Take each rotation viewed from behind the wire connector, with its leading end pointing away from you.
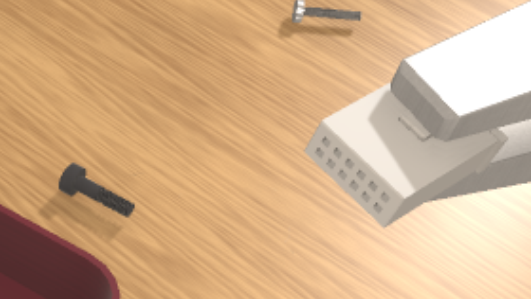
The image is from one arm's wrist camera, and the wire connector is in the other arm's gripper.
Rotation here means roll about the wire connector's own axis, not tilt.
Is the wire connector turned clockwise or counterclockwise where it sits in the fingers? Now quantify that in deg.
Counterclockwise, 4.8°

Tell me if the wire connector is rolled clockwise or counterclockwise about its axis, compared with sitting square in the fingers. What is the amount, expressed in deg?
Counterclockwise, 4.8°

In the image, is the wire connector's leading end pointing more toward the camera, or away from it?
Toward
